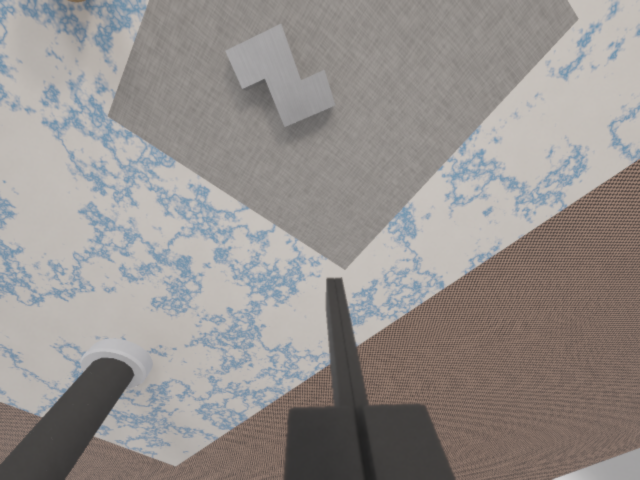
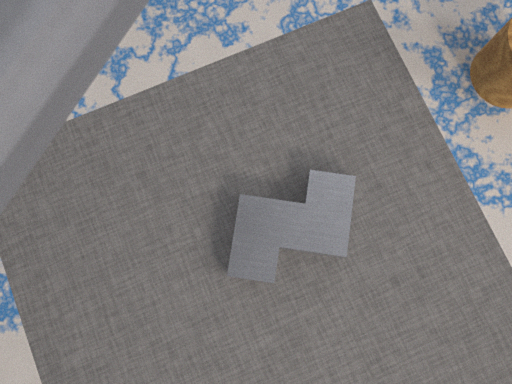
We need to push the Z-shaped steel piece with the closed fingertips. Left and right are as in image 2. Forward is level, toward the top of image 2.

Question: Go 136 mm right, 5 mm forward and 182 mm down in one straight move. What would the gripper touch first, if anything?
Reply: The Z-shaped steel piece
